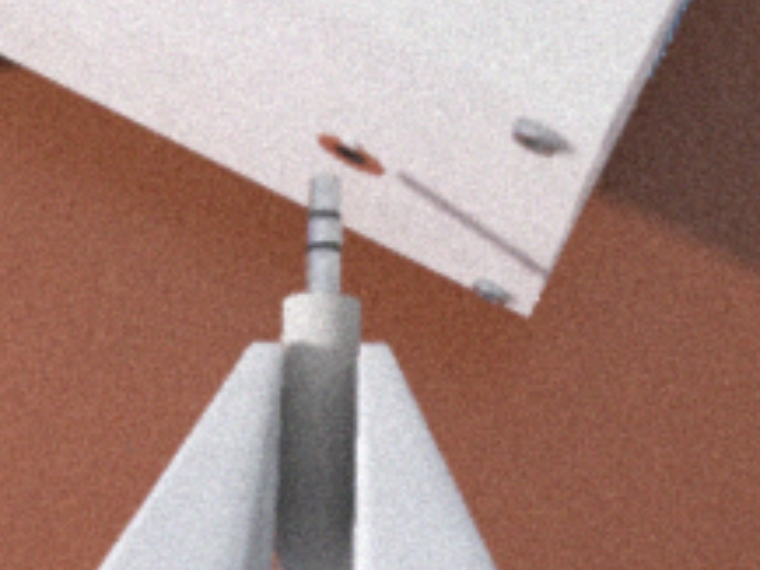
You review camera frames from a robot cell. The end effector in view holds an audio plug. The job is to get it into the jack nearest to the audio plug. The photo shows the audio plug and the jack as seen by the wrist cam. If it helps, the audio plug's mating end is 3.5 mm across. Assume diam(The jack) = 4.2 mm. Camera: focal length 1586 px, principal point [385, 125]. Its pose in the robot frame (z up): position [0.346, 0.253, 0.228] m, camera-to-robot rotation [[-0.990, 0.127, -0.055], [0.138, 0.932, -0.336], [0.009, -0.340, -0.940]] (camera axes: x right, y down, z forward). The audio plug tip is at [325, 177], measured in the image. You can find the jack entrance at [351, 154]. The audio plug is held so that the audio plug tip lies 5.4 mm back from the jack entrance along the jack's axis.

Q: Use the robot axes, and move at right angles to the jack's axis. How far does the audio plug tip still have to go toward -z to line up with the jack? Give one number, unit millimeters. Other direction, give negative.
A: 6.3
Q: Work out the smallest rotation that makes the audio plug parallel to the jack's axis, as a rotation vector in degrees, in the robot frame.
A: [-2, 1, -27]
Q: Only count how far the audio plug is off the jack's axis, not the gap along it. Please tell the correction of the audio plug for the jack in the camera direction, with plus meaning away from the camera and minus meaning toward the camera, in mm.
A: +6.2 mm
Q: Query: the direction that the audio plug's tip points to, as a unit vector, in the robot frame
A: [-0.15, -0.99, -0.03]
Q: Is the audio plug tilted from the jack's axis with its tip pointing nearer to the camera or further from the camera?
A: Further
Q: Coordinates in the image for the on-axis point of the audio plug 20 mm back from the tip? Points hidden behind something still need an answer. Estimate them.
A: [321, 359]
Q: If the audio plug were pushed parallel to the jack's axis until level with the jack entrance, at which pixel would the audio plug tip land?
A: [349, 135]
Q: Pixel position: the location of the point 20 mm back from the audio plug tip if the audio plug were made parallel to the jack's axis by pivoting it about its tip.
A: [235, 339]
